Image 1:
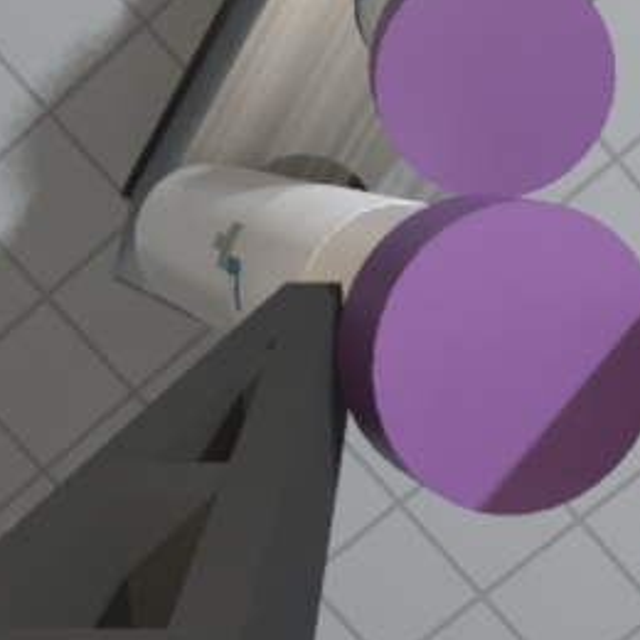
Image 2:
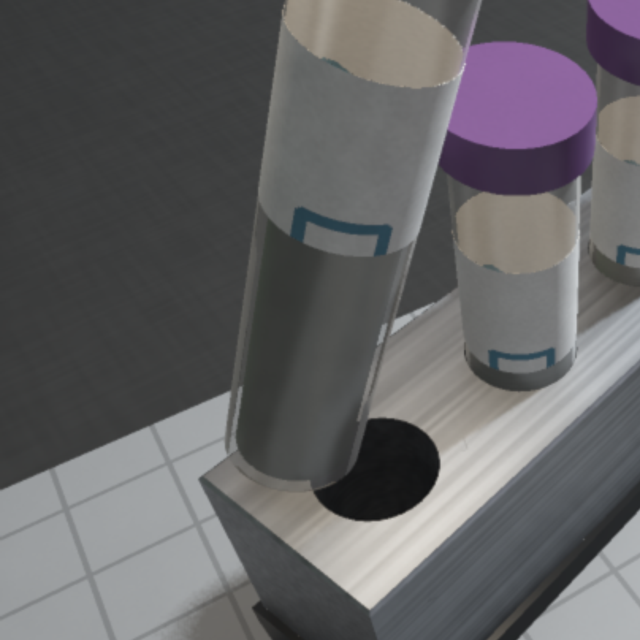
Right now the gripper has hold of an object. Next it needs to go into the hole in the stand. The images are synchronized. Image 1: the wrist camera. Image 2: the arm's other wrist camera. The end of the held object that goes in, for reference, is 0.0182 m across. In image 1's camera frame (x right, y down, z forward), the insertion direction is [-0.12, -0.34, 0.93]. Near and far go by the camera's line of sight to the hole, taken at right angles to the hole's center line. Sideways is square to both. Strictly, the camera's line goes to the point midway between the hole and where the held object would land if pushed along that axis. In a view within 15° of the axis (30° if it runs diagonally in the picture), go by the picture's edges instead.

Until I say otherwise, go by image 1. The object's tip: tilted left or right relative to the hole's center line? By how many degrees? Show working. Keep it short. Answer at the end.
Tip at (207, 237)
50 mm back along its center line: (330, 285)
If it were straight, that would be at (196, 383)
The difference has a component of 137.3 px right
At about 10.77 px/mm, that's 137.3 / 10.77 = 12.7 mm
Its back end leans asin(12.7 / 50) = 15° that way, so its tip points left
Final answer: 15° left
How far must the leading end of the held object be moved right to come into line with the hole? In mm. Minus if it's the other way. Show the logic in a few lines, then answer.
Tip at (207, 237), hole at (303, 227)
Gap along the axis ≈ 2.7 mm
Pushed straight in, it lands at (207, 231)
Its miss has a component of 95.4 px left
Scale that way ≈ 8.07 px/mm
Offset = 95.4 / 8.07 = 11.8 mm
Final answer: 11.8
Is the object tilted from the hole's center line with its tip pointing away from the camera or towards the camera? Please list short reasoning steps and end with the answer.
Tip at (207, 237)
50 mm back along its center line: (330, 285)
If it were straight, that would be at (196, 383)
The difference has a component of 86.0 px towards the camera
At about 10.1 px/mm, that's 86.0 / 10.1 = 8.5 mm
Its back end leans asin(8.5 / 50) = 10° that way, so its tip points away from the camera
Final answer: Away
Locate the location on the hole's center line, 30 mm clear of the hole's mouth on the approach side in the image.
(313, 302)
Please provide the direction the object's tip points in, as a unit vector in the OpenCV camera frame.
[-0.37, -0.15, 0.92]
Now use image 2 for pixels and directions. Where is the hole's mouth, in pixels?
(375, 467)
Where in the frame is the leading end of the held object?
(292, 446)
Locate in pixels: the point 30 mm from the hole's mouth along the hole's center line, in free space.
(344, 341)
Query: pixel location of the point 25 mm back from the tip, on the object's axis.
(316, 329)
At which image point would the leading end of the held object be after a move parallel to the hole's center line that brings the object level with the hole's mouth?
(296, 456)
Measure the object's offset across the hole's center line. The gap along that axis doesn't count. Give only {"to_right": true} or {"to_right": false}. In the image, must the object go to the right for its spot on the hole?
{"to_right": true}
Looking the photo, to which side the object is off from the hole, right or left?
Left
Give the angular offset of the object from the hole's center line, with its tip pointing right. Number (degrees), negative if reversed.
-18
